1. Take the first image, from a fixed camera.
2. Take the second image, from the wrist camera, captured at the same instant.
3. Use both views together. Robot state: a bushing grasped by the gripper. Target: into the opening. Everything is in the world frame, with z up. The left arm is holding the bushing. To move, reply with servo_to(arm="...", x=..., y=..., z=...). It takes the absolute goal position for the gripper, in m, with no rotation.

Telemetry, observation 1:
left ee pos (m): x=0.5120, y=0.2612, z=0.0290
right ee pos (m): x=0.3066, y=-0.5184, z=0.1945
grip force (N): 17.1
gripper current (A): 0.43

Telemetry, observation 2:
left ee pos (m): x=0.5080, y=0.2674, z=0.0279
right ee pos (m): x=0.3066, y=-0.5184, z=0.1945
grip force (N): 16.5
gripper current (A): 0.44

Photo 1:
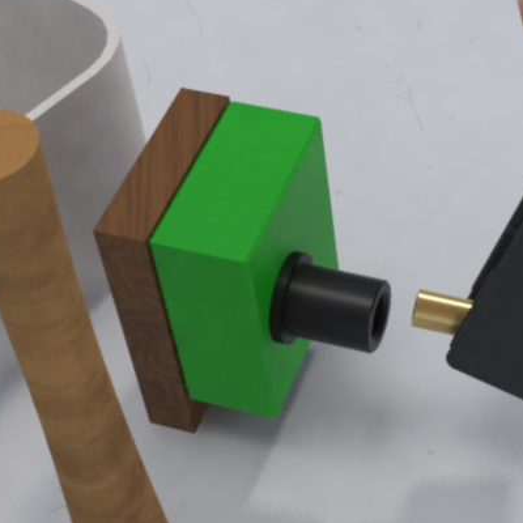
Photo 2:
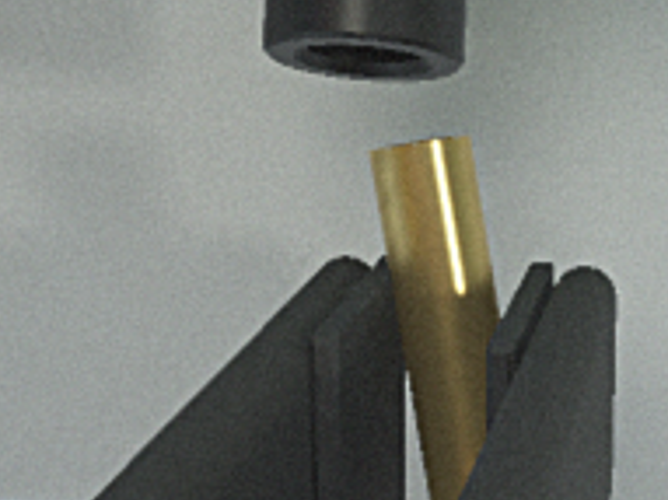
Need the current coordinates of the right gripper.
x=0.3066, y=-0.5184, z=0.1945
